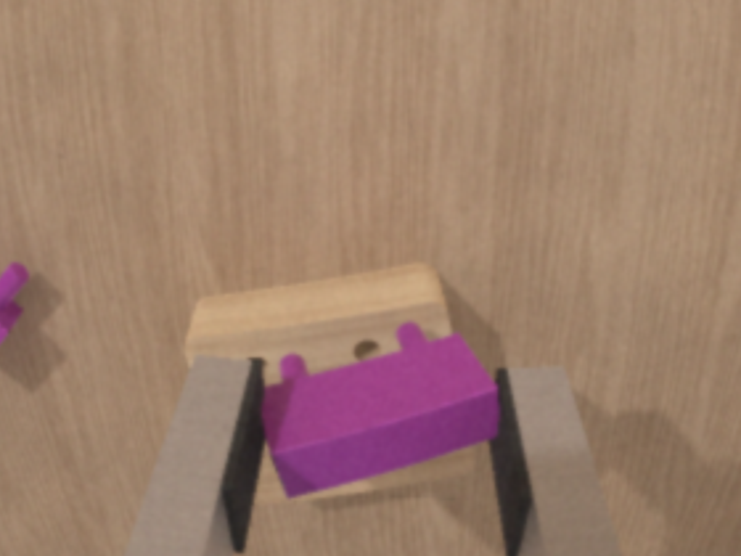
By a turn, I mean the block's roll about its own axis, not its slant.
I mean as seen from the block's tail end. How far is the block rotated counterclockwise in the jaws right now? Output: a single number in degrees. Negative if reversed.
13
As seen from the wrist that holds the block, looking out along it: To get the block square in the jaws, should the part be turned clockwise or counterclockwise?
clockwise
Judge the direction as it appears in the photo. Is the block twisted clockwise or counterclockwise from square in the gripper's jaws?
counterclockwise
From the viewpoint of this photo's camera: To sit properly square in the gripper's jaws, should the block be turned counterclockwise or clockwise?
clockwise
